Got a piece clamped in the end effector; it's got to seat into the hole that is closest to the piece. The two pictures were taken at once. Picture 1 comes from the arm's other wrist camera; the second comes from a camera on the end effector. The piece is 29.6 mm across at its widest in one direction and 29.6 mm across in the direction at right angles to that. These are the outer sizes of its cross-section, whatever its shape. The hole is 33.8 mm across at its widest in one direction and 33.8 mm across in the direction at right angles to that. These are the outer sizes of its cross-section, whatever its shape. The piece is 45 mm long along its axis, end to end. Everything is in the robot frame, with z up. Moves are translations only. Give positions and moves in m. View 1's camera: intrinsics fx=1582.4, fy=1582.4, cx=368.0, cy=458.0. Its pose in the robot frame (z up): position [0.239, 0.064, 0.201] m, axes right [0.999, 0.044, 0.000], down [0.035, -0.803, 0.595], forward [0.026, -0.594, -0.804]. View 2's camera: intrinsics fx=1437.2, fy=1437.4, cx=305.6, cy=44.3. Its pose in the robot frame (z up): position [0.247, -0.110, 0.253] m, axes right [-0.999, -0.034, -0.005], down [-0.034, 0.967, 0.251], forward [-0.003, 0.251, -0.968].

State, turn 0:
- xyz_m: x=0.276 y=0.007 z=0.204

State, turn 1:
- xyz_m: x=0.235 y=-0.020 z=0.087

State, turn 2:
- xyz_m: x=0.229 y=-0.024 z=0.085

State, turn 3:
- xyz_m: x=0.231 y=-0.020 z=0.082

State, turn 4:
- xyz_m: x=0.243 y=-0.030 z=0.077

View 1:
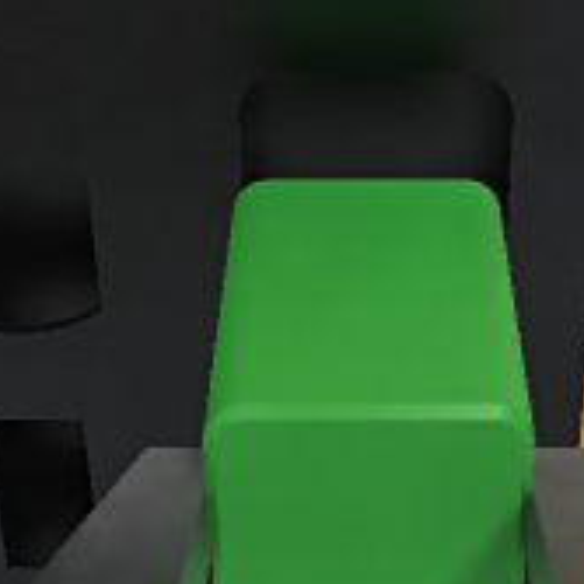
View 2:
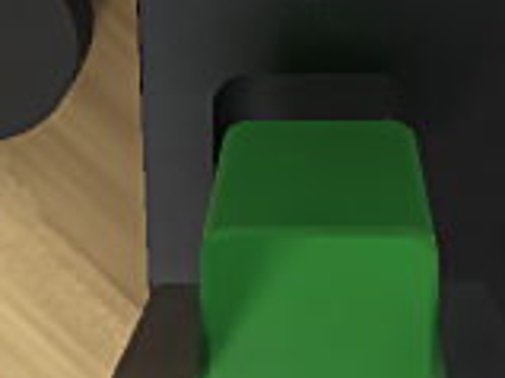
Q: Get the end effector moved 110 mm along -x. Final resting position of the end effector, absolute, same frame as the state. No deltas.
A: x=0.133 y=-0.030 z=0.077
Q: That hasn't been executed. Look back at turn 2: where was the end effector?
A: x=0.229 y=-0.024 z=0.085
